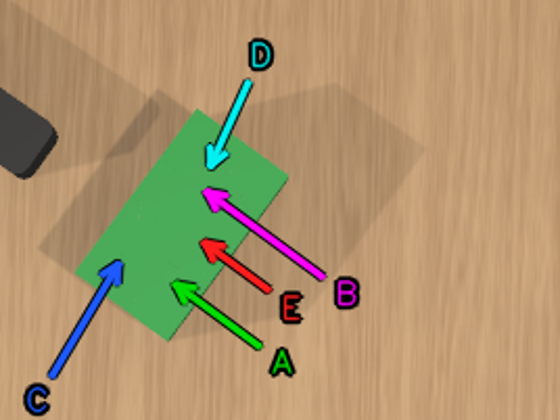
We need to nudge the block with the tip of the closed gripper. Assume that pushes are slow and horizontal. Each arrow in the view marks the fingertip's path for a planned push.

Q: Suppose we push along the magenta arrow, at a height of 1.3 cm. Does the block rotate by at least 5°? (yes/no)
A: yes
